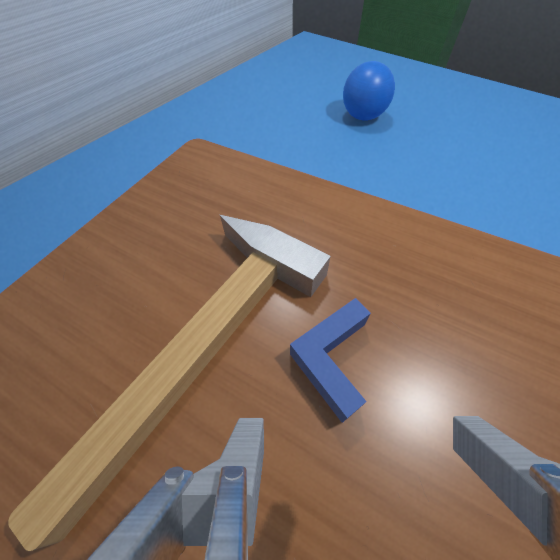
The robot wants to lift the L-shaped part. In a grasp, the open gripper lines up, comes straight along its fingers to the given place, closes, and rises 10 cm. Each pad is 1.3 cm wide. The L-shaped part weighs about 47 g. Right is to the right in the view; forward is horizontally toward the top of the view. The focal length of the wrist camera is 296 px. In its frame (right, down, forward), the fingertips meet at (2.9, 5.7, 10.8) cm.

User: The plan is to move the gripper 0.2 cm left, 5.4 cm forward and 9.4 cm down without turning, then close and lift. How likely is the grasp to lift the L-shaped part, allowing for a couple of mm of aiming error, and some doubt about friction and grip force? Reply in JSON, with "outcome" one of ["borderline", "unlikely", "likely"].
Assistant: {"outcome": "unlikely"}

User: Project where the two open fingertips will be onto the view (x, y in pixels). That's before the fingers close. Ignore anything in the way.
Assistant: (272, 366) and (366, 365)
